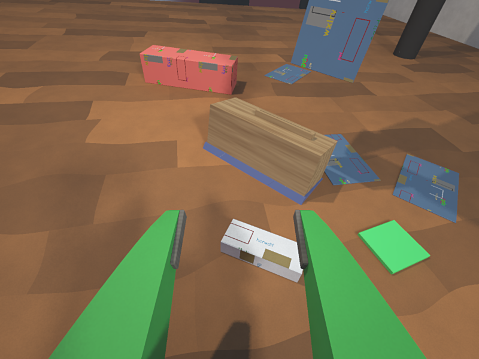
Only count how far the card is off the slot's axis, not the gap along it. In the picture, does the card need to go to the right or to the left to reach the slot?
It needs to go to the left.
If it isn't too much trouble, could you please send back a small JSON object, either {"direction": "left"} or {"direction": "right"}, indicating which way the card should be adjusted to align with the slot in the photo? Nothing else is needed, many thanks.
{"direction": "left"}
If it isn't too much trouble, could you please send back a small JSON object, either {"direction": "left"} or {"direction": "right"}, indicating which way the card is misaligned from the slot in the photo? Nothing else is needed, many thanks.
{"direction": "right"}
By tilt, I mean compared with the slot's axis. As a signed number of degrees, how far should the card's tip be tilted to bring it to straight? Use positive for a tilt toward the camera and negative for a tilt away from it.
-5°
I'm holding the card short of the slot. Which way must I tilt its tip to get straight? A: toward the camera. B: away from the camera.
B
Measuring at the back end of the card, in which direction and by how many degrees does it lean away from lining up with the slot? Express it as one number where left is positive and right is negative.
-2°
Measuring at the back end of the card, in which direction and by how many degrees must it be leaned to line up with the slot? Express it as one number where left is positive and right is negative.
+2°
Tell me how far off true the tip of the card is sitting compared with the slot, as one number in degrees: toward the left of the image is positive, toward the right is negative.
2°
